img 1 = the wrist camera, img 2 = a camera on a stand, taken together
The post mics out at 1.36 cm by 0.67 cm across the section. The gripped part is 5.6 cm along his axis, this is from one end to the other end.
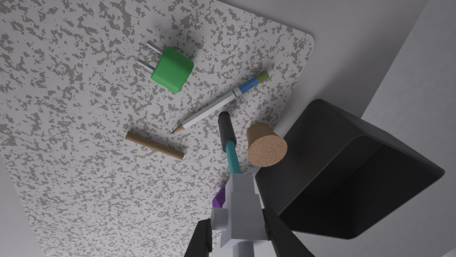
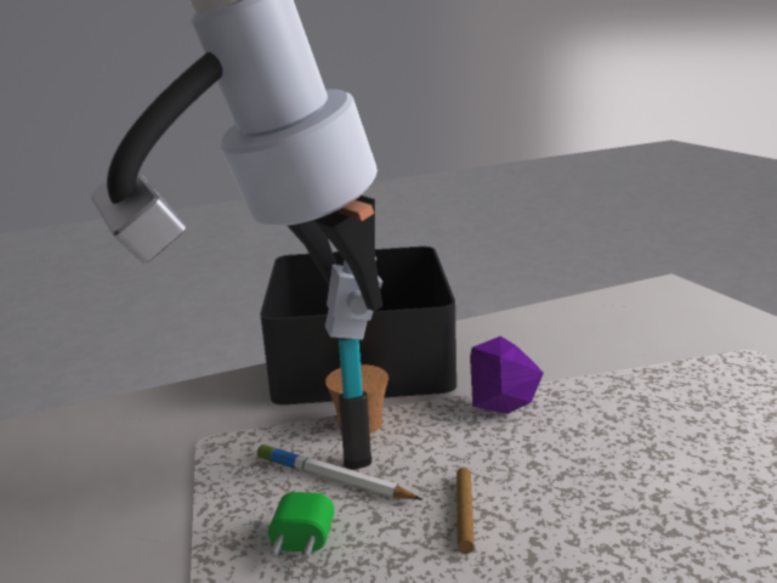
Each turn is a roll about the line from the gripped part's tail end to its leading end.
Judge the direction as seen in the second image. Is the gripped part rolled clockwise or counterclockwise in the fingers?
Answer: Clockwise
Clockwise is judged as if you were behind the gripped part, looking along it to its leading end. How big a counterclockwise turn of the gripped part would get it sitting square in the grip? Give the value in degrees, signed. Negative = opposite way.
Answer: 19
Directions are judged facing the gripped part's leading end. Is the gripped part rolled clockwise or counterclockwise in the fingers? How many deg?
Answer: 19° counterclockwise
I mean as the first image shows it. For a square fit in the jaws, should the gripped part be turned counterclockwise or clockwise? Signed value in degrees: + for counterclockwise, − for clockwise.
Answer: 19
